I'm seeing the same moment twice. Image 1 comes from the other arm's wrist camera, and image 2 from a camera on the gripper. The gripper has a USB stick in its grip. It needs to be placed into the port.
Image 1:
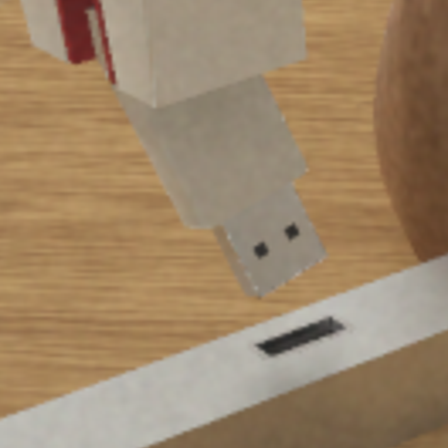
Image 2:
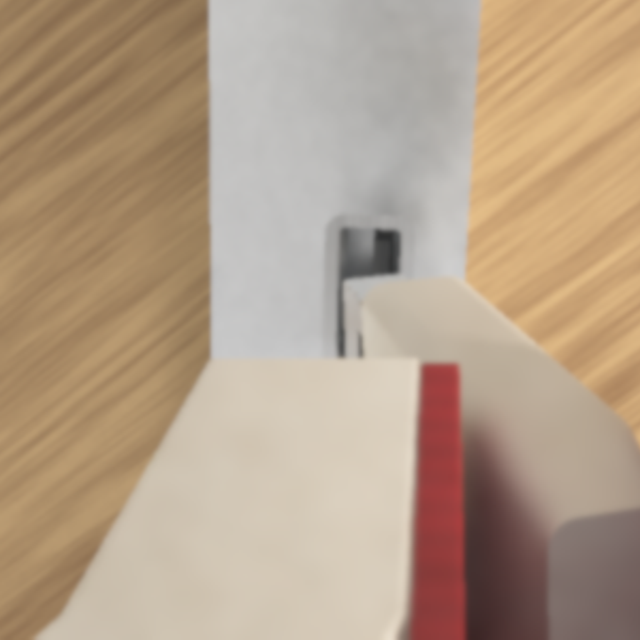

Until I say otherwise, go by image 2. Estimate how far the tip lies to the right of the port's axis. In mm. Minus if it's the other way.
+1.1
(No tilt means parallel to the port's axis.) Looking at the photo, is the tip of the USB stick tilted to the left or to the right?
To the left.
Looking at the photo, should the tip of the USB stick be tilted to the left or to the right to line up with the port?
To the right.
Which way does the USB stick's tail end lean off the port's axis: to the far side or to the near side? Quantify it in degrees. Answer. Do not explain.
Near side, 12.4°
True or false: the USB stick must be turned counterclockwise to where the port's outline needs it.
False
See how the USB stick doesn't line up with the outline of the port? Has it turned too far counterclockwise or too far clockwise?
counterclockwise
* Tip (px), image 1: [287, 276]
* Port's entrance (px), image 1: [301, 336]
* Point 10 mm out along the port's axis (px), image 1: [290, 273]
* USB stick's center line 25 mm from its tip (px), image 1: [205, 114]
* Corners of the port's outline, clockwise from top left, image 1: [253, 345], [330, 316], [348, 328], [271, 357]
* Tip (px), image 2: [375, 356]
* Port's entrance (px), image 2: [368, 299]
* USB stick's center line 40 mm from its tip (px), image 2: [582, 633]
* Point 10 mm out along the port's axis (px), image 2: [359, 361]
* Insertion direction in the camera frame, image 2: [0.00, -0.32, 0.95]
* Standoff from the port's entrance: 9.1 mm
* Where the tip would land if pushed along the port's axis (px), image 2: [381, 299]
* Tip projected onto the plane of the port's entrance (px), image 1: [296, 334]
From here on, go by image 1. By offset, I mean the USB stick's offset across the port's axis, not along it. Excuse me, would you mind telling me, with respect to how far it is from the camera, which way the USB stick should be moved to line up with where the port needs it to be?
Nearer the camera
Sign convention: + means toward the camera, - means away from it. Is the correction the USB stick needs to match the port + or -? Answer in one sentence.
The correction is +.
